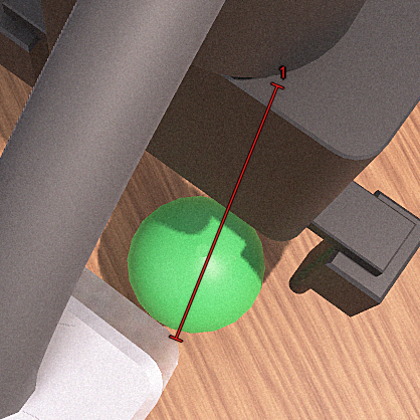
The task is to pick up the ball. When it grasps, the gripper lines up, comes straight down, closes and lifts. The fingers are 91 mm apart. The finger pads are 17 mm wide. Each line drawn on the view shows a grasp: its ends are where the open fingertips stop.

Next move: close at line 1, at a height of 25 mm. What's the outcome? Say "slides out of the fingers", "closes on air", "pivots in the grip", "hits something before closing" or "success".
success
